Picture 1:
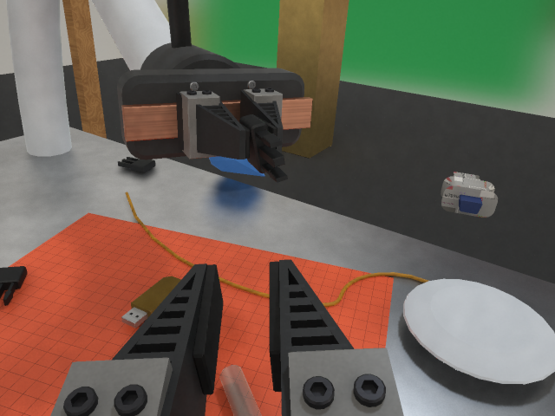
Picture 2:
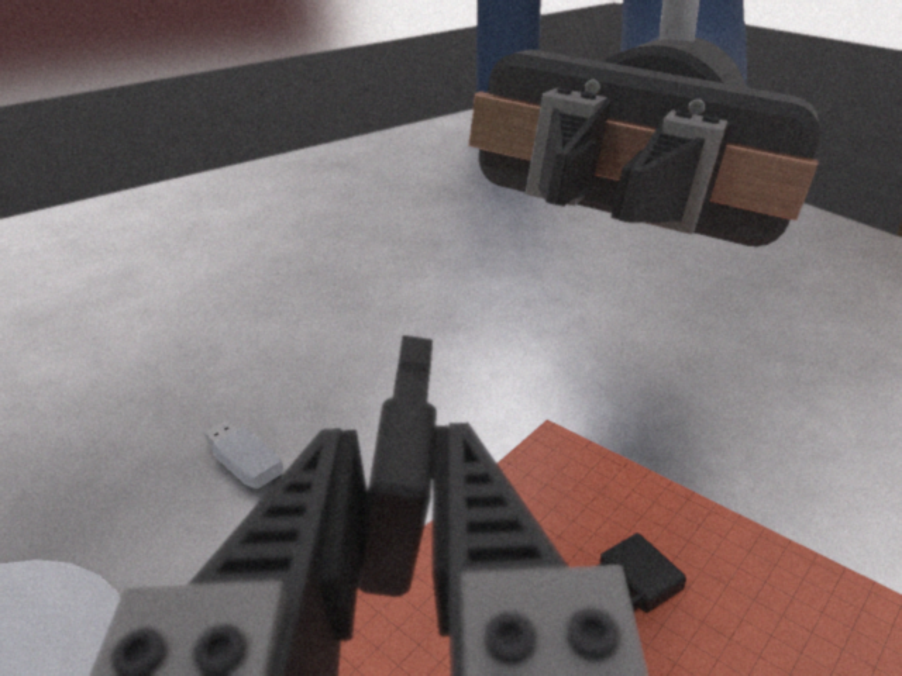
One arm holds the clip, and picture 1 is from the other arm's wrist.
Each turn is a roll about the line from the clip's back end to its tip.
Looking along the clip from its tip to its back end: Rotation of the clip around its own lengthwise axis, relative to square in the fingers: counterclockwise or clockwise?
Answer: counterclockwise
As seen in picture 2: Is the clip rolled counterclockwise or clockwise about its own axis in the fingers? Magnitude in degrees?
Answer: clockwise, 13 degrees
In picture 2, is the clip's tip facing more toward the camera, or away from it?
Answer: away
